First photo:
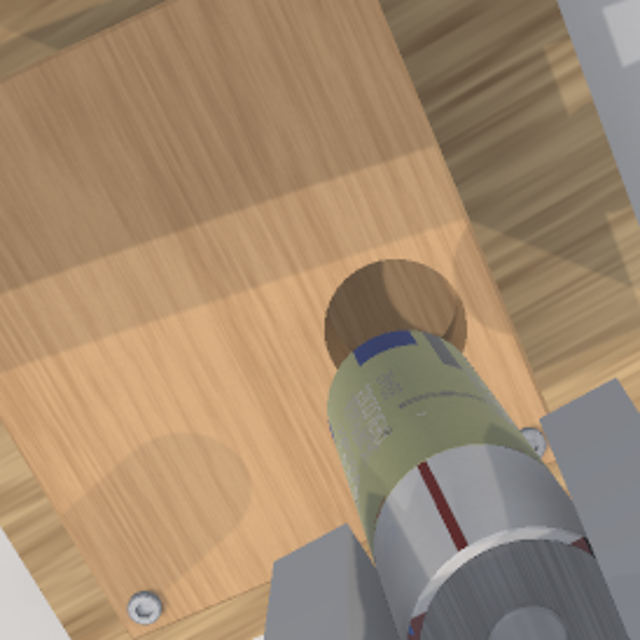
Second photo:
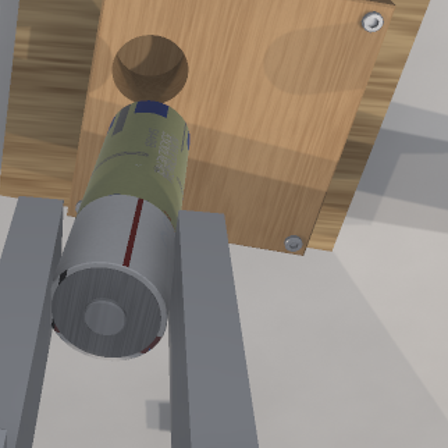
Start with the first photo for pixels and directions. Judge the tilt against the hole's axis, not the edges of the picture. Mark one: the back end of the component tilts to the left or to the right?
right
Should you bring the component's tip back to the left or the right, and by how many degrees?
The right, 7°
